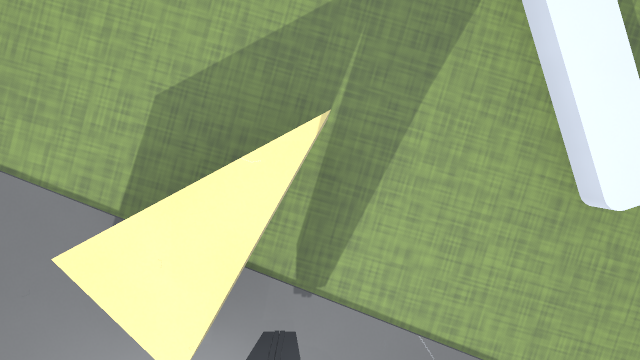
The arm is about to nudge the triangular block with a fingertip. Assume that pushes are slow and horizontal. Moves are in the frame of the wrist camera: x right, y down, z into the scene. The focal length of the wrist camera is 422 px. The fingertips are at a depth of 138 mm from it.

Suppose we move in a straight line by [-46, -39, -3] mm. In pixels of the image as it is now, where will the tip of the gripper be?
[136, 236]

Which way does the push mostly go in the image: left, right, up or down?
left

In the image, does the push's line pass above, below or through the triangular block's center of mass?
Below it

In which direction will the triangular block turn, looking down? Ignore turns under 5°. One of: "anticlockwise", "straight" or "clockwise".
clockwise
